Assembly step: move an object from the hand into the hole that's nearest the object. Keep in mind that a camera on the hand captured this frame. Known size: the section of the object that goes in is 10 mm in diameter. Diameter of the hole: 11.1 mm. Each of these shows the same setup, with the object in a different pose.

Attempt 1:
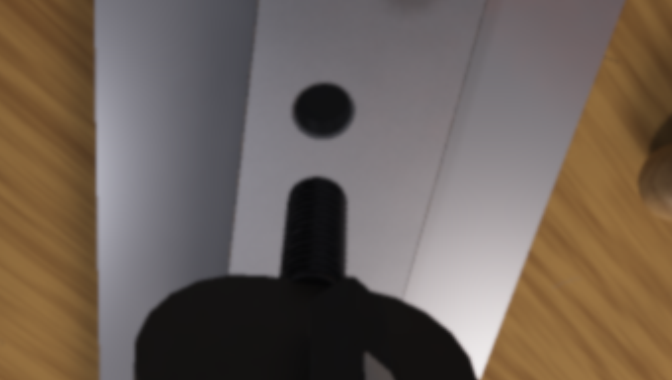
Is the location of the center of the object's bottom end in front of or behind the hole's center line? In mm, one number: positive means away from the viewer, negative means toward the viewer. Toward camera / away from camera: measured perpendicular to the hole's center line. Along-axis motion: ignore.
-1.1

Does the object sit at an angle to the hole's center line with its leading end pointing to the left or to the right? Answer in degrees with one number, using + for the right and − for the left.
3

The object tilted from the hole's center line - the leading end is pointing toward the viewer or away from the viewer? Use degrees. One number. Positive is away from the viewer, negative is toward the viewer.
-2

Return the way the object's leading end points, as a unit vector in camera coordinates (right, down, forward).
[0.06, -0.67, 0.74]

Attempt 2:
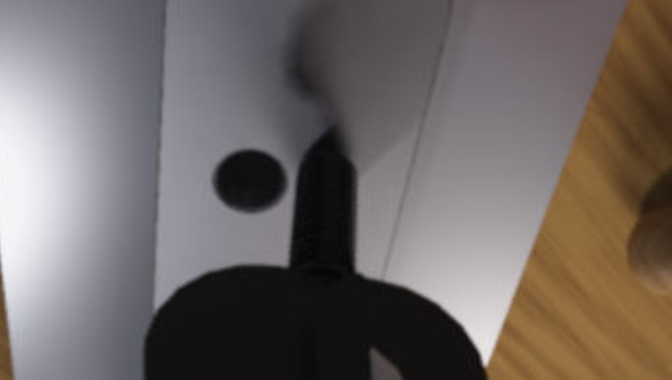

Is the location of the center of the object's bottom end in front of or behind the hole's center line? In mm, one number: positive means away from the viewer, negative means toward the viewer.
-2.2

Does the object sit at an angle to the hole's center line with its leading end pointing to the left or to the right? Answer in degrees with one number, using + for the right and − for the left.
4

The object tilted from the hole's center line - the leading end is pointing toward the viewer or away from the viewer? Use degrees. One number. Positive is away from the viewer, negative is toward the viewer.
-9

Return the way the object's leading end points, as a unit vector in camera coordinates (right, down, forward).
[0.06, -0.76, 0.65]

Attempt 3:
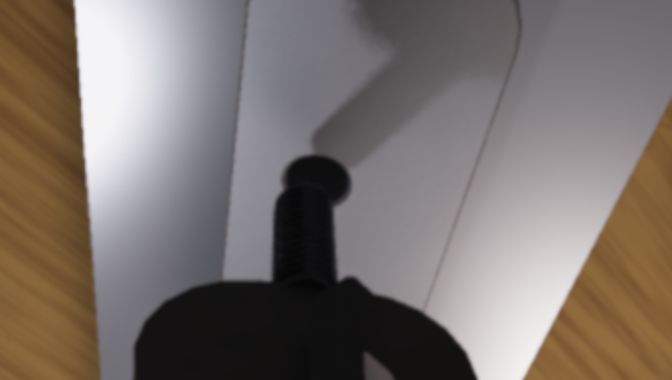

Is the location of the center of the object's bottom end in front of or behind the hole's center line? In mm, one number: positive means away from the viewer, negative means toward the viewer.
-1.4

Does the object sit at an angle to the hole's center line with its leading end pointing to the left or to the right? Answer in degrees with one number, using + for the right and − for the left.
-7

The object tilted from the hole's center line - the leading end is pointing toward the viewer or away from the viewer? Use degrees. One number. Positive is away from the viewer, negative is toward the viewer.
8

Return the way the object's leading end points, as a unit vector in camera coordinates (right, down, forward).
[0.00, -0.64, 0.77]

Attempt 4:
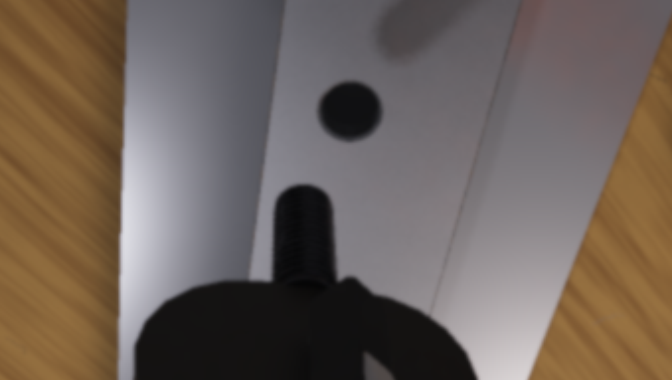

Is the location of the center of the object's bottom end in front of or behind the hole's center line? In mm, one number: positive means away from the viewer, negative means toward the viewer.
5.4

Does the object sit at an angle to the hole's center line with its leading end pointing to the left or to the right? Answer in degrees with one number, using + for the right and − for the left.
-5

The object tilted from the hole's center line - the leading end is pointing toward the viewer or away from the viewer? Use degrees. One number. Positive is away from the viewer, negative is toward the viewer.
-4

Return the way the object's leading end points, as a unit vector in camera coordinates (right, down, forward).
[0.00, -0.64, 0.77]

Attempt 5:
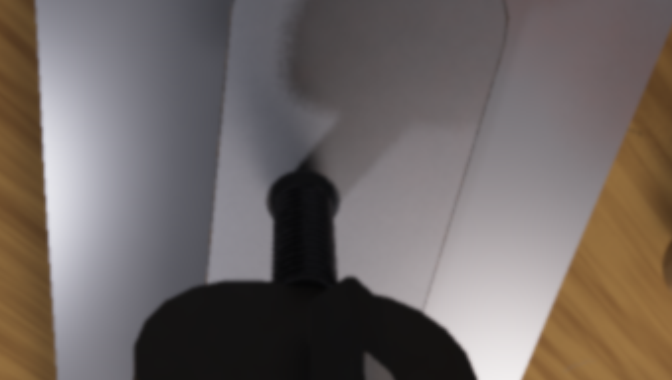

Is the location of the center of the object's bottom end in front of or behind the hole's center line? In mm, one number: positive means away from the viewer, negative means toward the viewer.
0.0

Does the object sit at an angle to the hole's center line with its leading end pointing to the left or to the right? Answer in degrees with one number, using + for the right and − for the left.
0

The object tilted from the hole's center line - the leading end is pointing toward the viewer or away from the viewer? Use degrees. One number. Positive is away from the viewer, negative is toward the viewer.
0

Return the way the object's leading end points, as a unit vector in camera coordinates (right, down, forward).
[0.00, -0.64, 0.77]

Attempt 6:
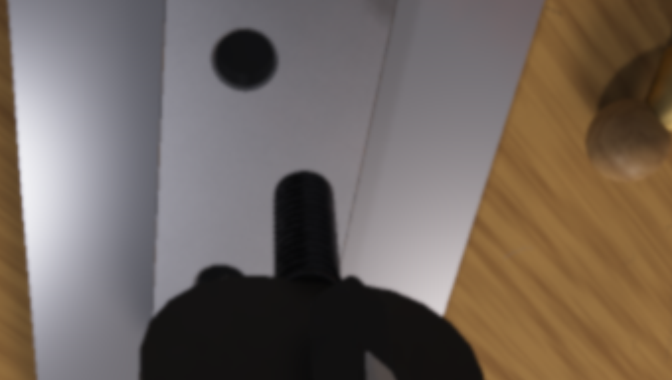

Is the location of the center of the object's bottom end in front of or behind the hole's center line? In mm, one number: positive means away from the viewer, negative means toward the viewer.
8.9

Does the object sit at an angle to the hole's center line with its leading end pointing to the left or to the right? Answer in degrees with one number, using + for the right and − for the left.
-1

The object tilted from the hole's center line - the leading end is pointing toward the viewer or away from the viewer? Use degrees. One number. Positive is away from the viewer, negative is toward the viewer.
-4

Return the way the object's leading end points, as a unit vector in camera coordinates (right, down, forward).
[-0.02, -0.69, 0.72]

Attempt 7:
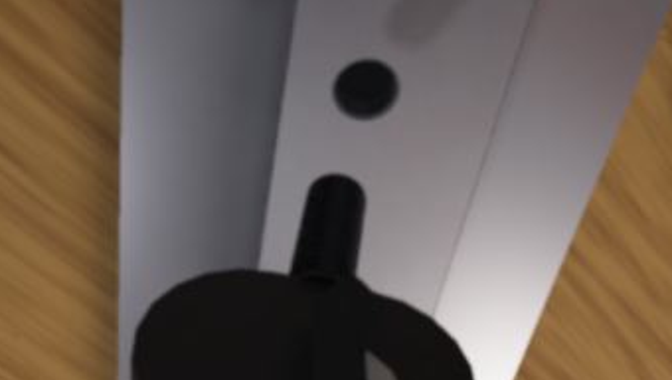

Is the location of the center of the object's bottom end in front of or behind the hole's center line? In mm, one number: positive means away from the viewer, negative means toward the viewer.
4.8

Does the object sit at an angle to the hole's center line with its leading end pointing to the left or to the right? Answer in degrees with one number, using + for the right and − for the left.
9

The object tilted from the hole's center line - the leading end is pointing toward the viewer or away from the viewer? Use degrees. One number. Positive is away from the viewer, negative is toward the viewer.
-2

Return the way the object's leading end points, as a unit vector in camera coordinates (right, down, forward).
[0.15, -0.68, 0.72]

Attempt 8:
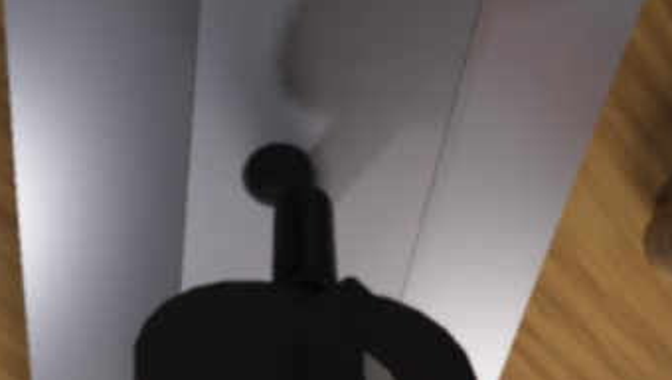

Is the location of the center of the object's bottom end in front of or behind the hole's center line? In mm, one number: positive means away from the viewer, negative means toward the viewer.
5.0

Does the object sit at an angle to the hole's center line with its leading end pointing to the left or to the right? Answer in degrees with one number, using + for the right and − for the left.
2

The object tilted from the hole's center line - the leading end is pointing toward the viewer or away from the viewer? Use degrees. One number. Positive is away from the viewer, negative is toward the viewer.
-1

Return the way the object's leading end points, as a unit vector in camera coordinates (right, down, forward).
[0.00, -0.64, 0.77]
